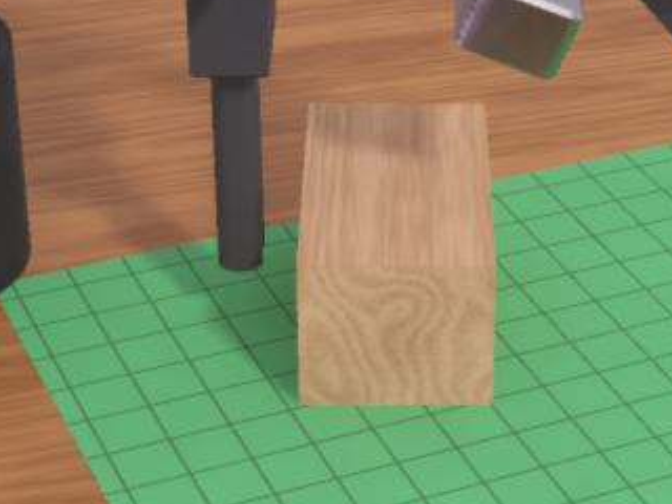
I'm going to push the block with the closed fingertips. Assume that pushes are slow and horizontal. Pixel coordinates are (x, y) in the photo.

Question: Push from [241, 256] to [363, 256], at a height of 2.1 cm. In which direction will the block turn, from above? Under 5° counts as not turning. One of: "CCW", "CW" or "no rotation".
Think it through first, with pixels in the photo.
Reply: In the photo, it goes mostly right.
The center of mass is at [396, 247]. Projected to the push's height, it's at [396, 256].
The push's line passes through the center of mass.
Pushing right, through the center of mass, slides it with almost no turn.
Answer: no rotation
